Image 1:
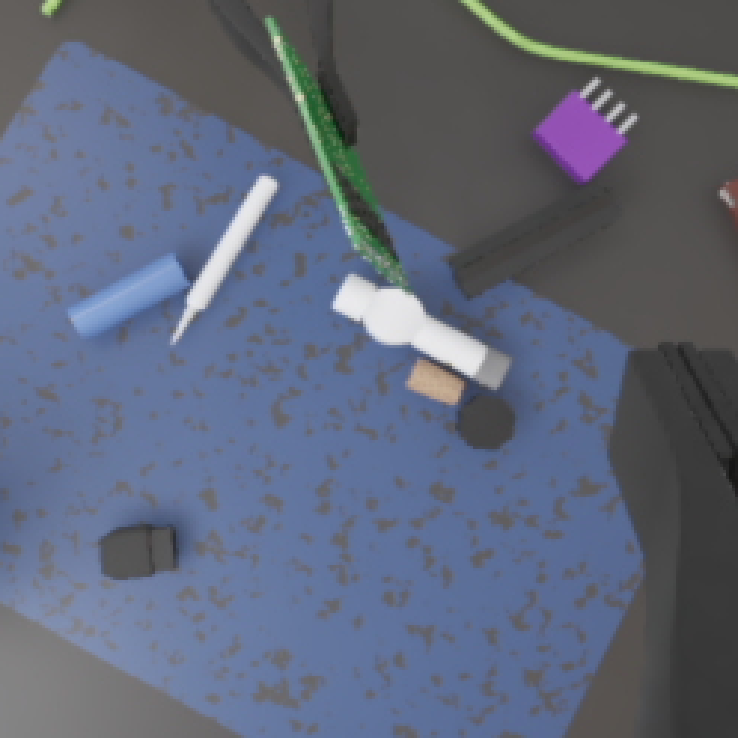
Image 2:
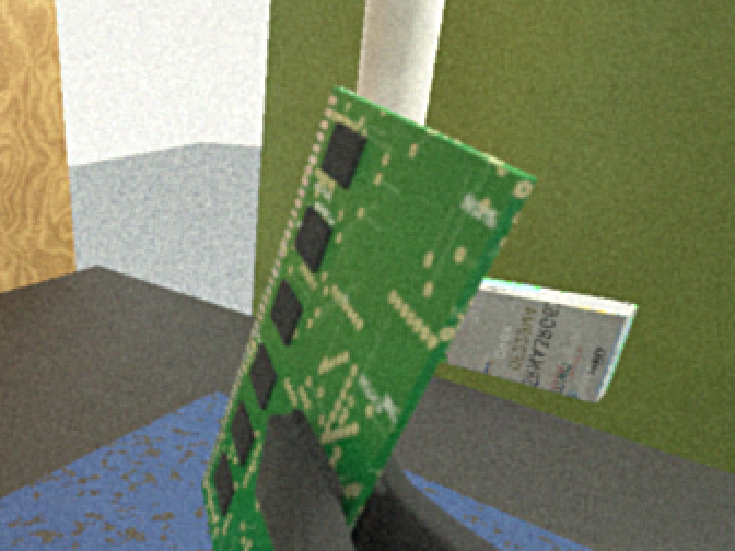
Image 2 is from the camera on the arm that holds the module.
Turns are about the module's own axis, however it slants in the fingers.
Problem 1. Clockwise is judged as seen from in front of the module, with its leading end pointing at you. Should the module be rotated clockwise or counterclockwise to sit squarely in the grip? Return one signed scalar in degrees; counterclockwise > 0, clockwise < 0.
-9
